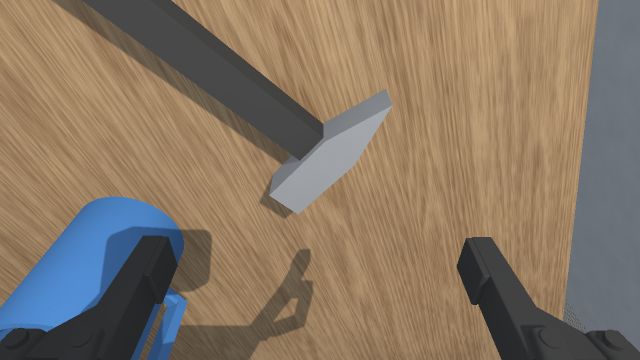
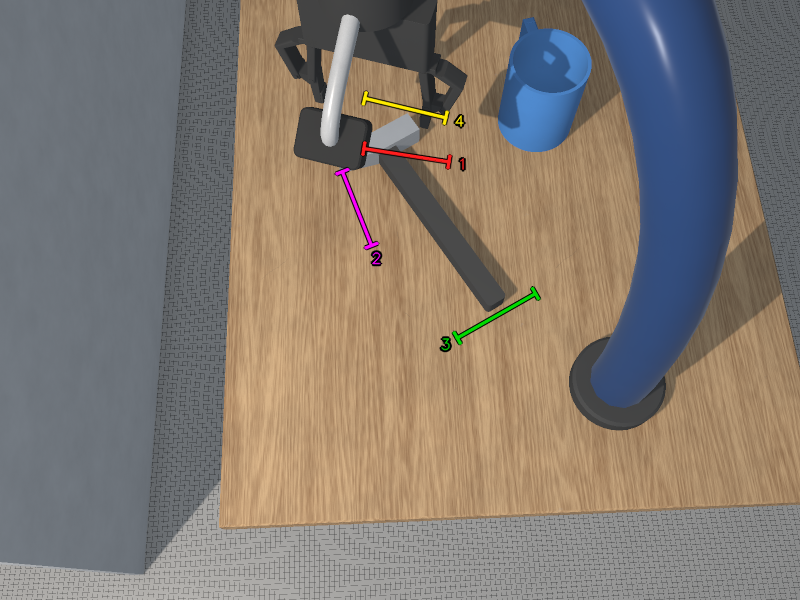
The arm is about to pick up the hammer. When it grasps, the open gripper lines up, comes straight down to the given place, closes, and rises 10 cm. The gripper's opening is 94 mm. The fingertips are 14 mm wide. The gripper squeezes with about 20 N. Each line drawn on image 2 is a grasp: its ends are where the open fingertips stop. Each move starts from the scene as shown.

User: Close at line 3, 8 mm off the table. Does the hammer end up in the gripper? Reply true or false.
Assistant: false

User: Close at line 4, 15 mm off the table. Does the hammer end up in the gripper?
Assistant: No.
